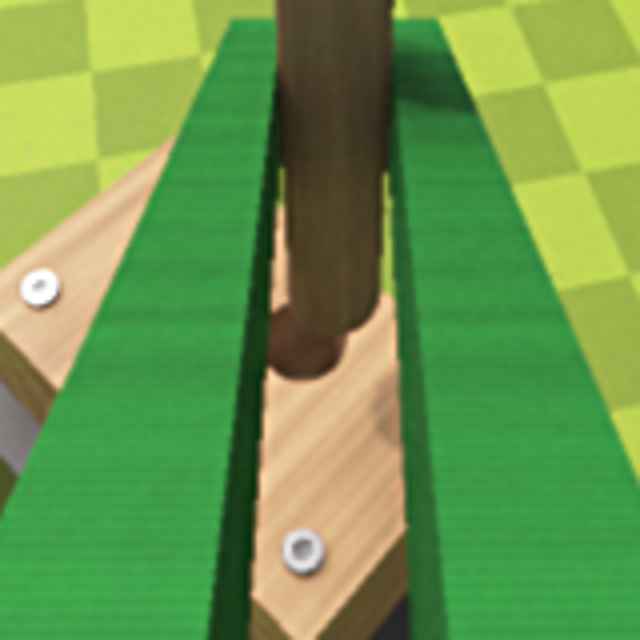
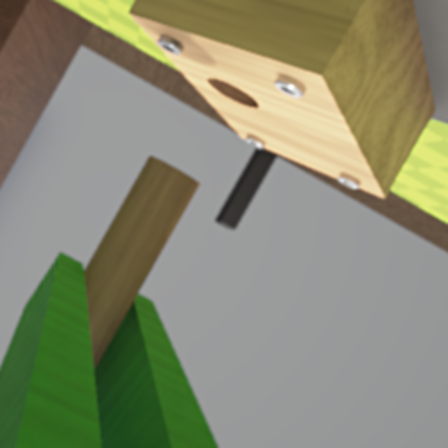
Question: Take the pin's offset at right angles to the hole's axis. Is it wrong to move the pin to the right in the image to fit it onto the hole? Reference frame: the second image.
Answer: No
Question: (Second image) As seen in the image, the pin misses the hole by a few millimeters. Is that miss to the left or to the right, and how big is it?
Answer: To the left, 2 mm
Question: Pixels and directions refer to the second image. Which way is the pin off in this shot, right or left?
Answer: It's off to the left.
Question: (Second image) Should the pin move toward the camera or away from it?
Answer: away
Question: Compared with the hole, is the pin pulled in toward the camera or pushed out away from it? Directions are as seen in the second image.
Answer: Pulled in
